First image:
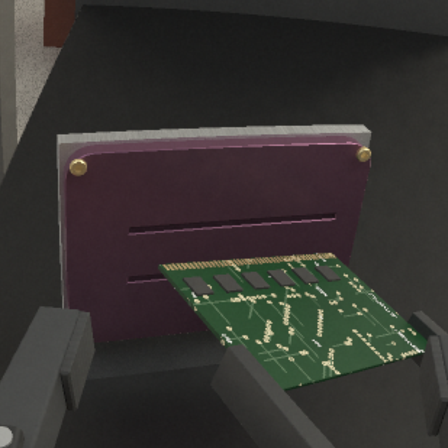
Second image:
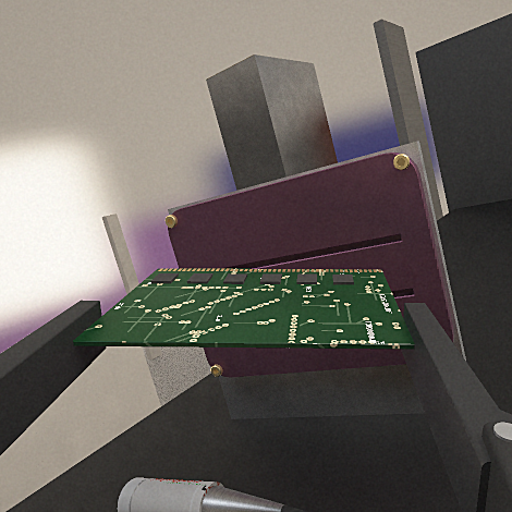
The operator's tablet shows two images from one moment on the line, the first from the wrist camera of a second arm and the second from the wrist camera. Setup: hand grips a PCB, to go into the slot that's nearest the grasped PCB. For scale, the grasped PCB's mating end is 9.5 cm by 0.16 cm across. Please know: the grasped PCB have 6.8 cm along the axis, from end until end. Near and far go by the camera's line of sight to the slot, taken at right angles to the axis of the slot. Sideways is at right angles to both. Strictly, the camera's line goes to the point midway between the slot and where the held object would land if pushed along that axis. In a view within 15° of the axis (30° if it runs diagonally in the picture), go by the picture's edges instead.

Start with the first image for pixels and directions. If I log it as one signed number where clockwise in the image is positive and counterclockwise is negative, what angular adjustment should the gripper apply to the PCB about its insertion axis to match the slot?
-16°
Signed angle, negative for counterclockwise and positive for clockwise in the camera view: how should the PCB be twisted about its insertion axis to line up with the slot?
-16°
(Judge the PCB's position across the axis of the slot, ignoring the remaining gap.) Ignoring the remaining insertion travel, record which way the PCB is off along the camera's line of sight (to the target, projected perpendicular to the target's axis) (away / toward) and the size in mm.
Toward, 3.3 mm
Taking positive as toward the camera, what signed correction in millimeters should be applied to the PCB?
-3.3 mm
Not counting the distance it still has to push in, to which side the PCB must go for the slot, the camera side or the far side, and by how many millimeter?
To the far side, 3.3 mm.
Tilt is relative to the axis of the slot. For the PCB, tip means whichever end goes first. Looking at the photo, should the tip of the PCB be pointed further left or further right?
It should be pointed further right.
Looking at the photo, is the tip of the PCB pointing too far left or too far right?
It's pointing too far left.
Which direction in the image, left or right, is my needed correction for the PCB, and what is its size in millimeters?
Right, 1.5 mm
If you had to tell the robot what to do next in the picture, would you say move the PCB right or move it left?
I'd say move it right.
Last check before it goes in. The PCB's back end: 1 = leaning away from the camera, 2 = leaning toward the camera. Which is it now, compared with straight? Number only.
1
